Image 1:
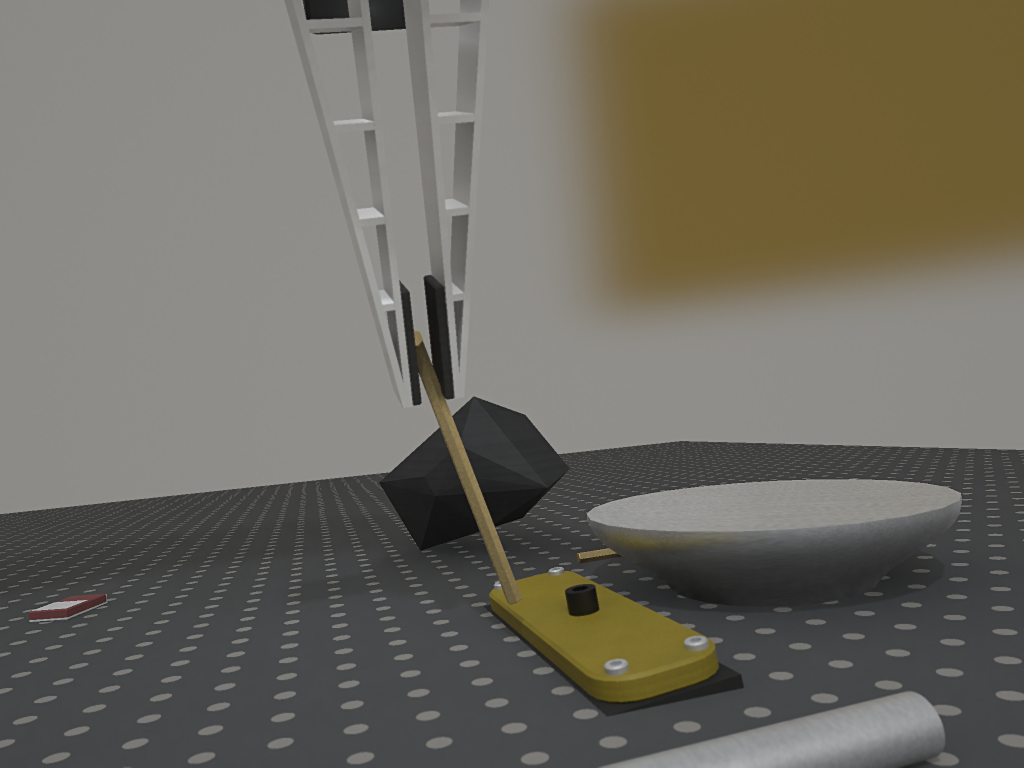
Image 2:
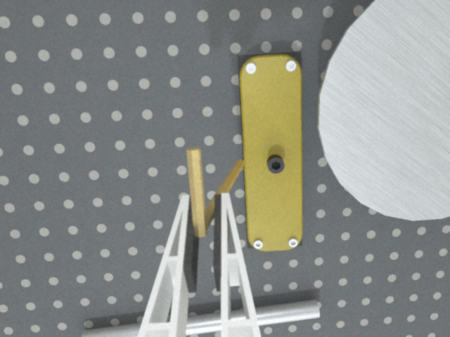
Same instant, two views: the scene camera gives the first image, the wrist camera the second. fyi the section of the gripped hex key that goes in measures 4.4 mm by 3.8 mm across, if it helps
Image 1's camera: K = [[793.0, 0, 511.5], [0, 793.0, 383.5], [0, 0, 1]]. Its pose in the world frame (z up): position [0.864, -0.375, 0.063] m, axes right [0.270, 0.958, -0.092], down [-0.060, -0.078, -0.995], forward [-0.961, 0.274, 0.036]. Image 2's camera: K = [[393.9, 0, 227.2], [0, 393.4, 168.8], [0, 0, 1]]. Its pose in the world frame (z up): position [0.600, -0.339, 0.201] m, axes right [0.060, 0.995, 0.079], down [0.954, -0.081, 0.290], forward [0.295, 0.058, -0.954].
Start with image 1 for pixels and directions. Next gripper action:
Tilt the gripped hex key's rear end 10.5° right and 2.6° farther from the camera, pivoting on its tip. Move the gripped hex key 18 mm right and 2 mm farther from the camera. Then slide it straight in.

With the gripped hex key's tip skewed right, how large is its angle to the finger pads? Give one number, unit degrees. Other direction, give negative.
10.8
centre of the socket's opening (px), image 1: (580,588)
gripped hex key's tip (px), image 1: (515,601)
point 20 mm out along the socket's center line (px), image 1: (566,516)
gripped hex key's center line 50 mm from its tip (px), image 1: (448,428)
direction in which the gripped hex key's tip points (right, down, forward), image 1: [0.36, 0.93, 0.04]
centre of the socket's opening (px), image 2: (276,165)
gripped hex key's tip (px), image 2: (240,162)
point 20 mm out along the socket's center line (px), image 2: (280,178)
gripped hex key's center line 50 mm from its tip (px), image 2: (218,199)
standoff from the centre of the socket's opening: 0 mm
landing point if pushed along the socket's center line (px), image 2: (240,162)
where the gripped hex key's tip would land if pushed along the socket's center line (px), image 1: (515,602)

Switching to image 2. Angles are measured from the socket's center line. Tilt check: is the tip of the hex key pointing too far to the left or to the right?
right

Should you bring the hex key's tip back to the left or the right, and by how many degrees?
The left, 10.6°
